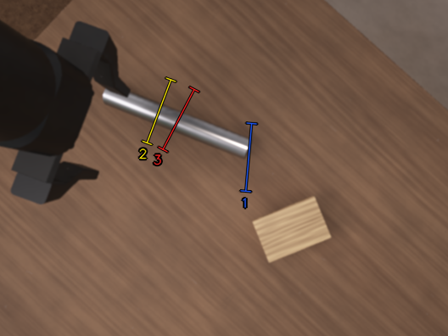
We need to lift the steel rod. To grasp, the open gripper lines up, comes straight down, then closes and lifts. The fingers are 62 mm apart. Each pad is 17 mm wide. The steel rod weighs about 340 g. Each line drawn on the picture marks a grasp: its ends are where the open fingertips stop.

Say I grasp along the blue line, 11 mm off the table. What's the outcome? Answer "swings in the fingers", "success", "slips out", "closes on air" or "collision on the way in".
slips out
